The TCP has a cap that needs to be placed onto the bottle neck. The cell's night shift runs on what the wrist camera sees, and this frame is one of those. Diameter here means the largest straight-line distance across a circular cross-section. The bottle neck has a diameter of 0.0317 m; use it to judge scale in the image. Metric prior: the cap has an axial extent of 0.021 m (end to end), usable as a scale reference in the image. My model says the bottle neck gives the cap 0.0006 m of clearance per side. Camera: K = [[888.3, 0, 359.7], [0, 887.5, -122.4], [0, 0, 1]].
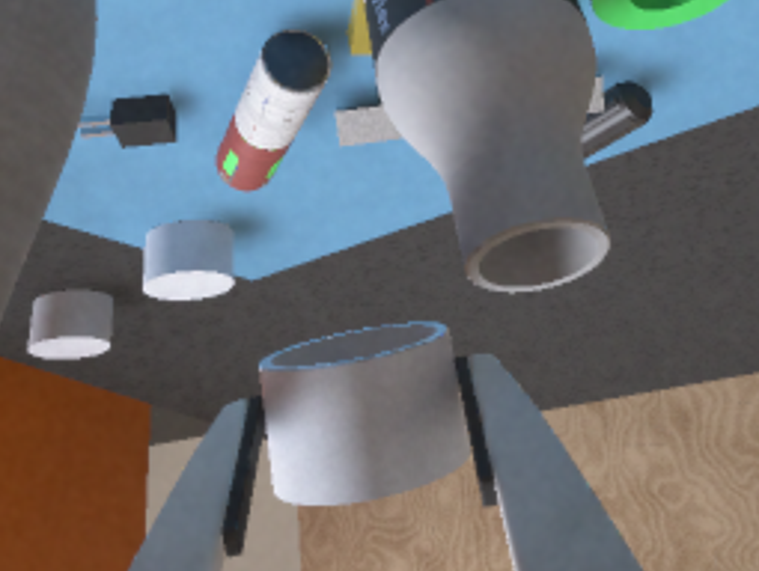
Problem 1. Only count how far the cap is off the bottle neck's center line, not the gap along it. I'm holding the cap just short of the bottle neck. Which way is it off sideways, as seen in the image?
Left.
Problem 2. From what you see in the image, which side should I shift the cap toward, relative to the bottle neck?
The right
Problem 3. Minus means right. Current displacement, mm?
40.0 mm
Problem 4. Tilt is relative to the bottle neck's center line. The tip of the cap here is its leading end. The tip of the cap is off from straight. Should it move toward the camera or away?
away
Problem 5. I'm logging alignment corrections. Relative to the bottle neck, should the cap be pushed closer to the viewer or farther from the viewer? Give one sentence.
It should be pushed farther from the viewer.
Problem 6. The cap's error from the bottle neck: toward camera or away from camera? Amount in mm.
Toward camera, 9.9 mm.
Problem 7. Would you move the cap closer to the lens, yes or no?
No
